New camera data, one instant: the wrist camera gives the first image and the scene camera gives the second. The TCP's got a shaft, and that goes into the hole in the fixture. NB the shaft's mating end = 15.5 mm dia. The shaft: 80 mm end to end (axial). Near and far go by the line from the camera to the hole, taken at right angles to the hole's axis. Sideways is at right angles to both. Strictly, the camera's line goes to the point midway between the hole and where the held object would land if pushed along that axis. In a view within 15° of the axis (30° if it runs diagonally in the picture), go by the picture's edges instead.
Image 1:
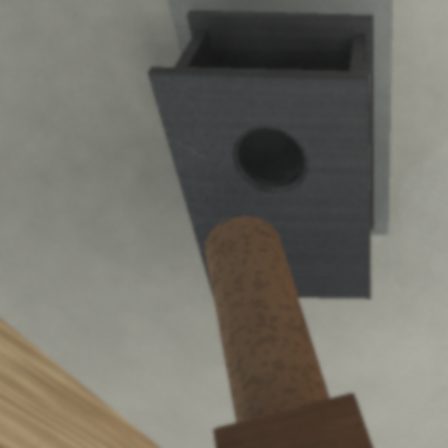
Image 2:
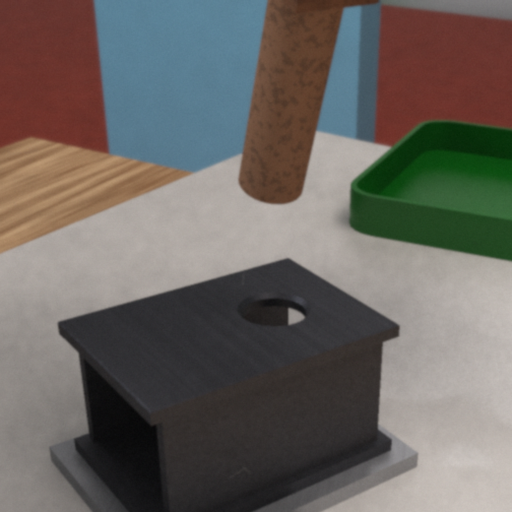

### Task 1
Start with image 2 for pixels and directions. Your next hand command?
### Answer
Swing the shaft's rear end 10° to the left and 16° away from the viewer, pivoting on its leading end. Move the shaft 0.5 mm to the right and 0.7 mm toward the viewer. Then guide it straight in.
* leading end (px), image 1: (243, 247)
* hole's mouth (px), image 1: (270, 161)
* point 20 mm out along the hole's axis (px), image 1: (257, 209)
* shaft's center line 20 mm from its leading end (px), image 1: (259, 313)
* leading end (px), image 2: (270, 184)
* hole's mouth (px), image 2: (274, 308)
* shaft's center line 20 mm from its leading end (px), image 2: (284, 111)
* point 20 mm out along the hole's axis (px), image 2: (273, 236)
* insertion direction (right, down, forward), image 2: [-0.03, 0.86, 0.50]
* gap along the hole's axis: 33.1 mm
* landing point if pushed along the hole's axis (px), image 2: (272, 307)
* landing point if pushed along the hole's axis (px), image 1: (267, 162)
